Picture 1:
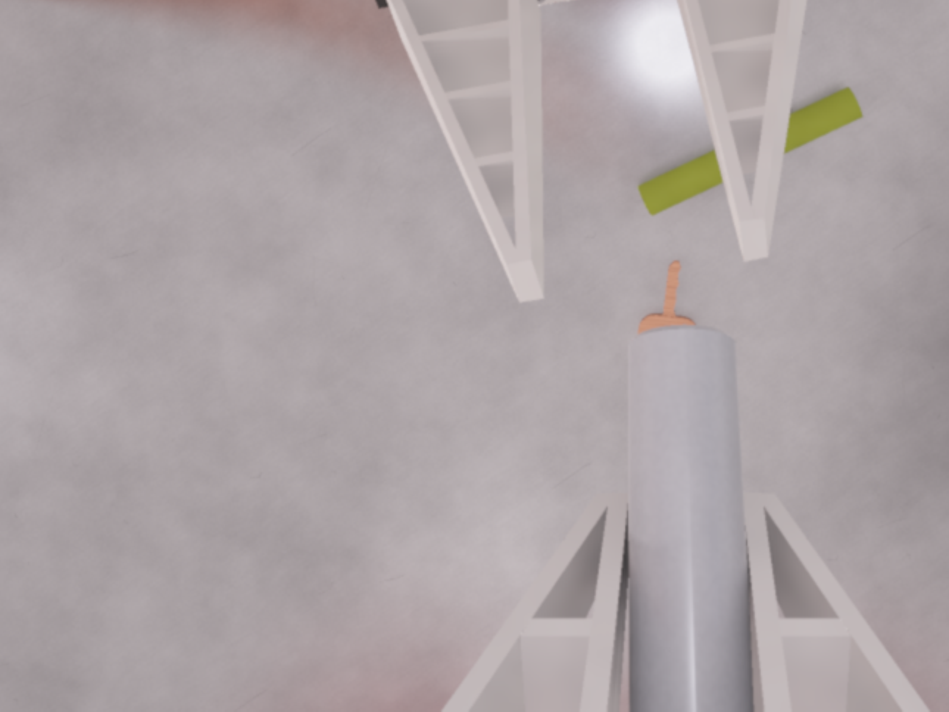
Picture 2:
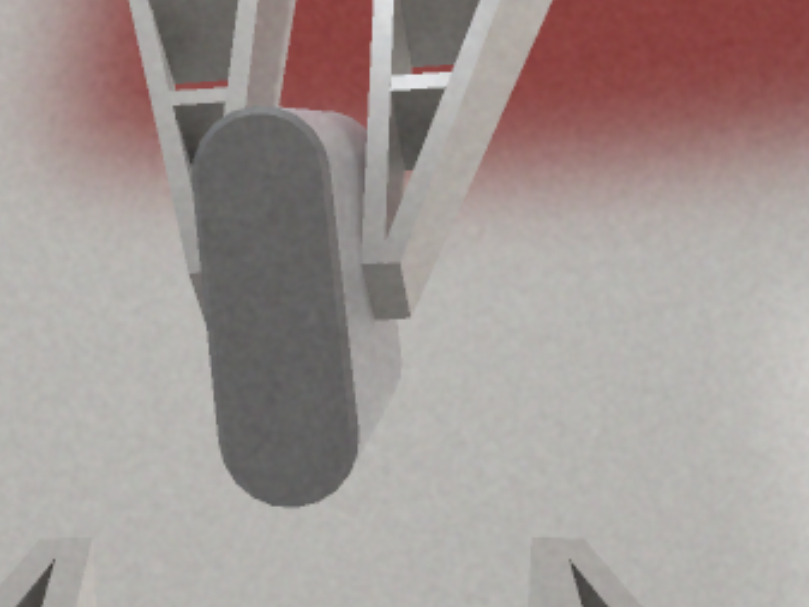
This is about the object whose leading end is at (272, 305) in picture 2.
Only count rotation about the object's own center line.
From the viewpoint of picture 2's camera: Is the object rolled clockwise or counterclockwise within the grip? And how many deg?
3° counterclockwise
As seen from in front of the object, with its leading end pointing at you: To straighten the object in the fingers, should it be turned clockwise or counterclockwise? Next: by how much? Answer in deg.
3° clockwise
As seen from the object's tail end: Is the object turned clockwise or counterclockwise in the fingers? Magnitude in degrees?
3° clockwise
